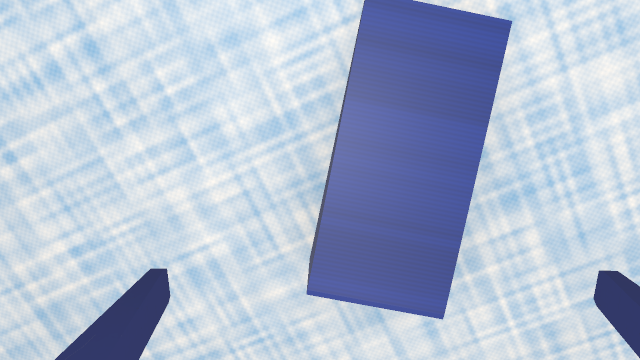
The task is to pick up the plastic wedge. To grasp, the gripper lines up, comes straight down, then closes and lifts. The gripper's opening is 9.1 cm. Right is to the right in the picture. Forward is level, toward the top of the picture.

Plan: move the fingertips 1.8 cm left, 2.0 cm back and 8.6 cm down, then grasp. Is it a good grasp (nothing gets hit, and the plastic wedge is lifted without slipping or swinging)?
No.

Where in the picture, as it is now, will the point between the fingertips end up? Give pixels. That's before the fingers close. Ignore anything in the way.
[311, 210]

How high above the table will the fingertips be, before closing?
1.1 cm

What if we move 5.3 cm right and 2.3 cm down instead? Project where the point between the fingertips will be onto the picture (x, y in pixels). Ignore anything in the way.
[581, 237]

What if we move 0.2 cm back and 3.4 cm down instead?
[369, 226]

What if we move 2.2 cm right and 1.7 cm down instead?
[464, 247]

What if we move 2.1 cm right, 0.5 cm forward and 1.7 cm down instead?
[463, 226]
